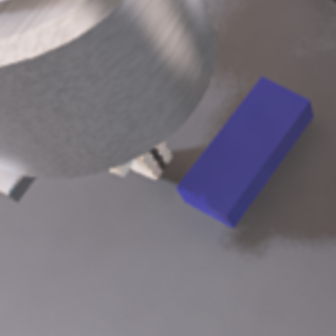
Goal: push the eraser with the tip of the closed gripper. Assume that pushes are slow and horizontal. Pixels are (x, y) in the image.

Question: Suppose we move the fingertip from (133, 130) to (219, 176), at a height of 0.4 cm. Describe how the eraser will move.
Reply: It slides, and turns counterclockwise by about 20° (seen from above).
